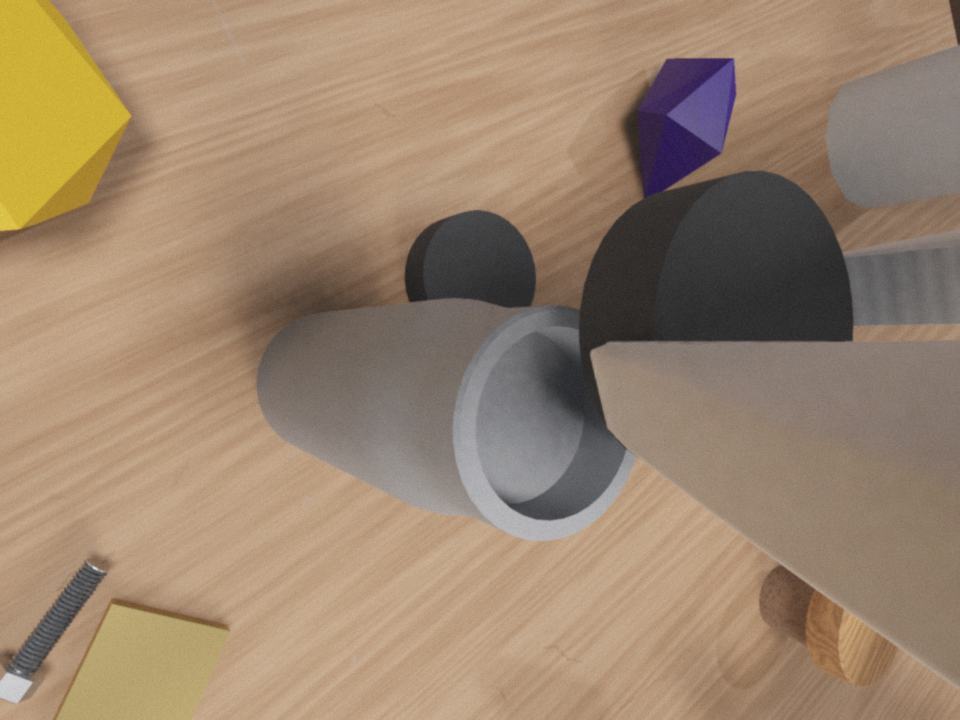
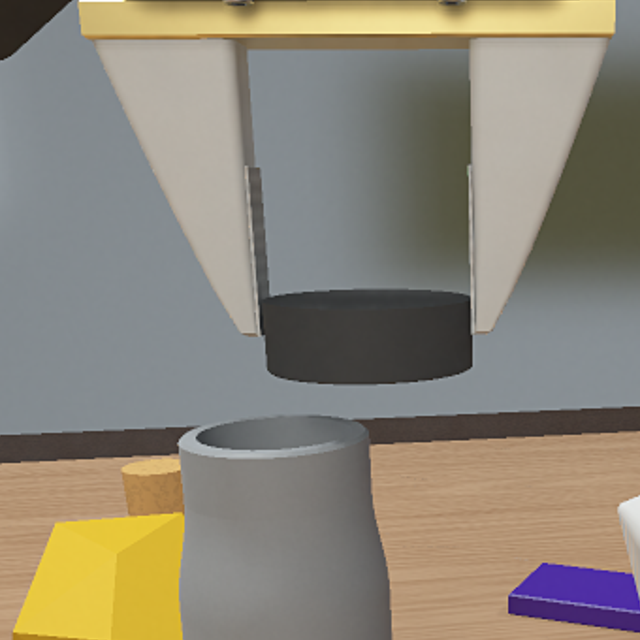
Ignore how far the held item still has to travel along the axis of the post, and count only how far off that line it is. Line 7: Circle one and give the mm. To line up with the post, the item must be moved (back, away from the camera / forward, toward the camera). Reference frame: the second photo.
Forward, toward the camera, 5.5 mm

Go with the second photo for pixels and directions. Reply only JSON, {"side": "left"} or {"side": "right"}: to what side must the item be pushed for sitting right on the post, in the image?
{"side": "left"}

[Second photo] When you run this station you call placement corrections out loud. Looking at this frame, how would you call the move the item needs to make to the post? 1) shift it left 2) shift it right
1
